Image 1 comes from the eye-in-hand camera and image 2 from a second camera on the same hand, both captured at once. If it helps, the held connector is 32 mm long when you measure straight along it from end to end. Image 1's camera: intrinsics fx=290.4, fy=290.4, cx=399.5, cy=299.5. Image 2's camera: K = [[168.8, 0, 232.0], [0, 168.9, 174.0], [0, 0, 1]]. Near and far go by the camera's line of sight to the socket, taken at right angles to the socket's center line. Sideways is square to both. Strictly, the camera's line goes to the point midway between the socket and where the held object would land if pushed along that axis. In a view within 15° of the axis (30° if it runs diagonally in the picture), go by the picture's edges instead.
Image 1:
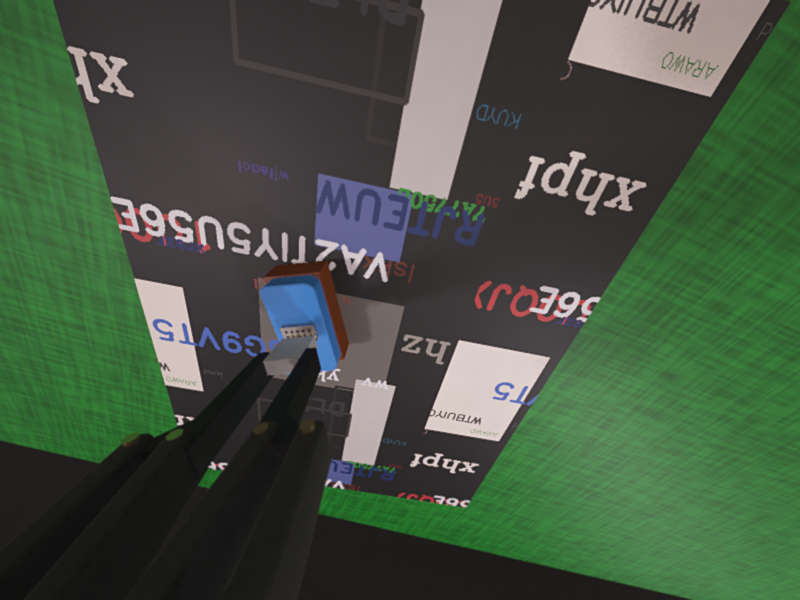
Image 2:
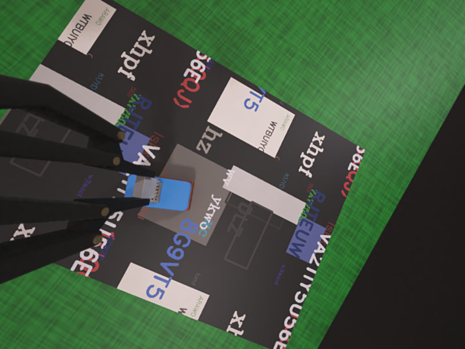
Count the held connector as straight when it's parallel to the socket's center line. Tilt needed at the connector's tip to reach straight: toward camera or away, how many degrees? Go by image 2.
Away, 8.2°

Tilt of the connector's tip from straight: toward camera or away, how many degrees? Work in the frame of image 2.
Toward, 8.2°

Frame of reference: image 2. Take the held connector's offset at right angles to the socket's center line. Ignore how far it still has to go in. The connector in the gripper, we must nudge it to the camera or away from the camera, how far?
Away from the camera, 1.7 mm.

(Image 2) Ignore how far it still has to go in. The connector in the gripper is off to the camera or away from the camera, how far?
To the camera, 1.7 mm.

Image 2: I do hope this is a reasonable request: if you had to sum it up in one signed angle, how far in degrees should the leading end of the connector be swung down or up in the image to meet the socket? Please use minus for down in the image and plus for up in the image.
+4.8°

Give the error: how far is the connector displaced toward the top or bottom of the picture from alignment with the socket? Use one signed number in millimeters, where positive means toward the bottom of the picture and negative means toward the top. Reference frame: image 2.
-4.5 mm
